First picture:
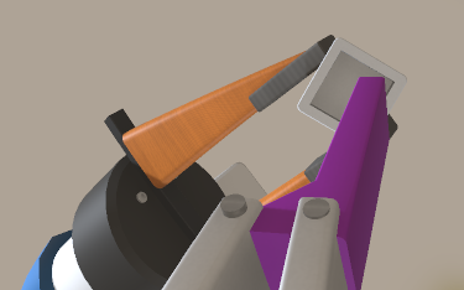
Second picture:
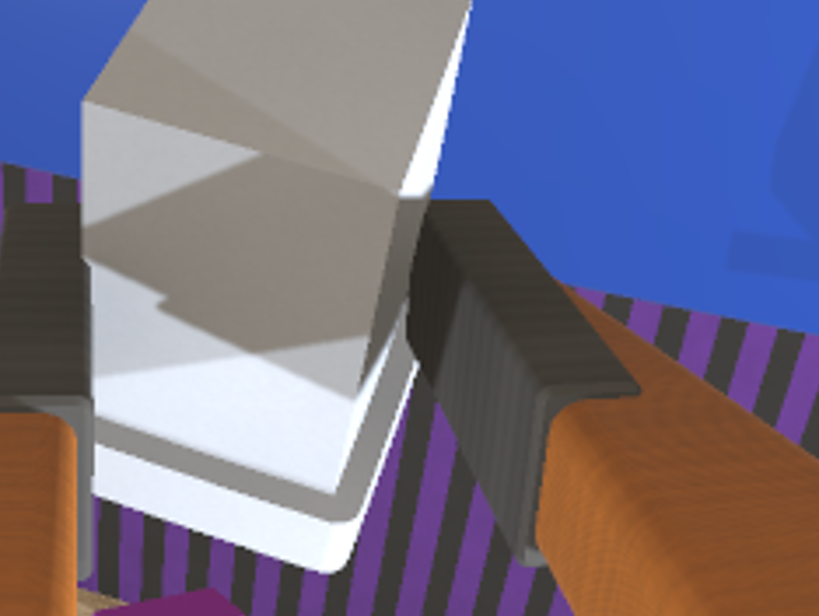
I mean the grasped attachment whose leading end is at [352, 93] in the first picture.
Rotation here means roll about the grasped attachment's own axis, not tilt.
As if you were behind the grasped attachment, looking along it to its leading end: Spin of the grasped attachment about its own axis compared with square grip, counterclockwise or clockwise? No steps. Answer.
clockwise
